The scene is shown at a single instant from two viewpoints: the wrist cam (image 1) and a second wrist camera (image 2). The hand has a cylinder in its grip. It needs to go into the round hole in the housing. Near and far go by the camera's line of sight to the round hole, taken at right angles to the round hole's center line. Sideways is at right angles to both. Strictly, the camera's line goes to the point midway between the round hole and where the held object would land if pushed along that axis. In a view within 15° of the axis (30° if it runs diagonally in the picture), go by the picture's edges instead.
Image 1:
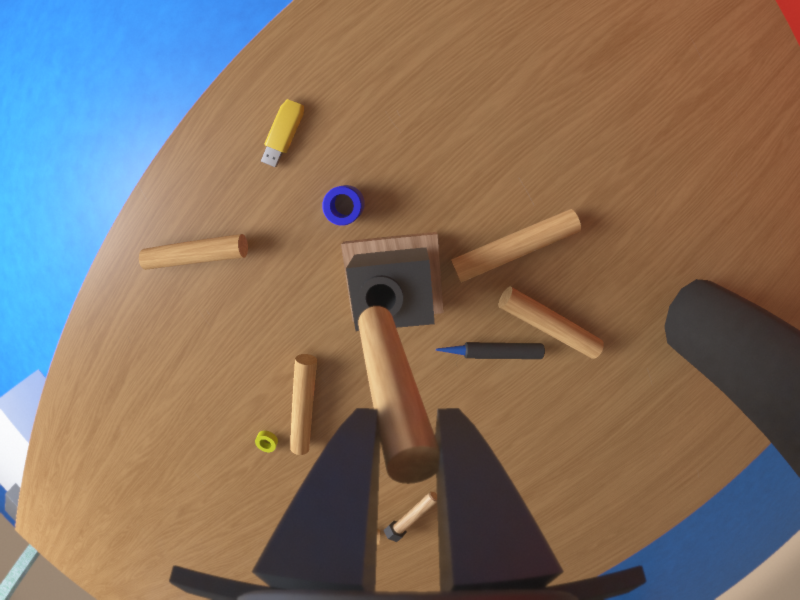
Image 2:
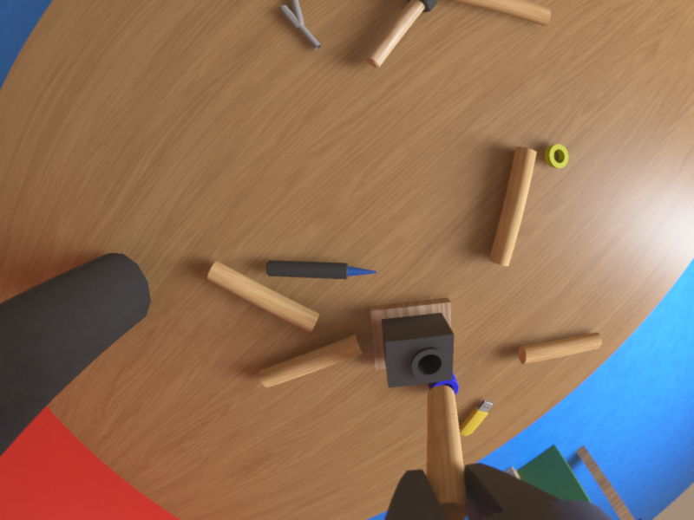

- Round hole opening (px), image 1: (380, 298)
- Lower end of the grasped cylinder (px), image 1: (375, 322)
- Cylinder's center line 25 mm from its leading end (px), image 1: (382, 347)
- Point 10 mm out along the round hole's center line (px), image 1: (379, 304)
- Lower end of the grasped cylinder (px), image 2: (441, 396)
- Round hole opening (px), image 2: (429, 364)
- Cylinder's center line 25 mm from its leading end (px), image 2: (442, 419)
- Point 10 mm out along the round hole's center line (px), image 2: (432, 372)
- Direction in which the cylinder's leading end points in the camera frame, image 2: [0.19, -0.17, 0.97]
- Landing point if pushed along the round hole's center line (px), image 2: (429, 365)
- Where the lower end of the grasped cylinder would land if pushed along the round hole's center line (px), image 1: (380, 297)

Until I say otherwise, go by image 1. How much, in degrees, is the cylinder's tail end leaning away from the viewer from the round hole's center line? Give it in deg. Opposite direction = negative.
3.1
